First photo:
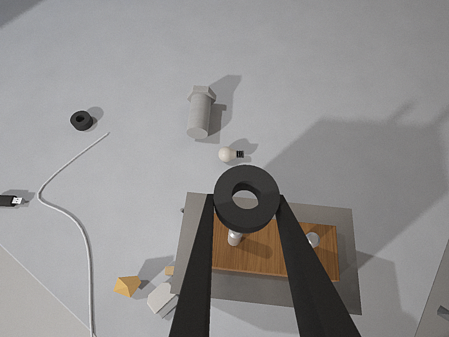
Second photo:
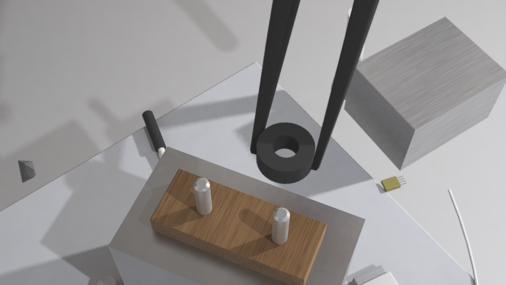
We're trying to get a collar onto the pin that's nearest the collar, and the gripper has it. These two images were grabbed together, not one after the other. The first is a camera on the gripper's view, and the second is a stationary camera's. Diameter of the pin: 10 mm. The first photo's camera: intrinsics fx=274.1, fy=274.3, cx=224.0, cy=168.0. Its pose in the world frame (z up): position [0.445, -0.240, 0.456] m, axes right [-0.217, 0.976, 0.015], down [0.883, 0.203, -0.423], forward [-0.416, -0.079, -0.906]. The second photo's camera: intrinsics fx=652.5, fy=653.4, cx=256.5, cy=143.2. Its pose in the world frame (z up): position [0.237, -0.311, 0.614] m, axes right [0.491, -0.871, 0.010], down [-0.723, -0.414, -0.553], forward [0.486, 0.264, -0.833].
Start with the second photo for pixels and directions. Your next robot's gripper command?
It's lined up and straight, so guide it straight on.
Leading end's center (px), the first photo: [244, 203]
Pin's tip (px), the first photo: [236, 230]
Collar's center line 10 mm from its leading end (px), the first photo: [246, 196]
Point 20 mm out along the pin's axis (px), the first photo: [237, 223]
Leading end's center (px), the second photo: [284, 159]
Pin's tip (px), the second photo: [281, 213]
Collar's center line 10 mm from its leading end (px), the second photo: [285, 148]
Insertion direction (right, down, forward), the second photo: [-0.01, 0.55, 0.83]
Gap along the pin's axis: 60.3 mm
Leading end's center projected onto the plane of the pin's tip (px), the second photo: [280, 213]
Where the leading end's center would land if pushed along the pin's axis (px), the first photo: [237, 230]

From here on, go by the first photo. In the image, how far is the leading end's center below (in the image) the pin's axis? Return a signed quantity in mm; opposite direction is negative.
-0.3
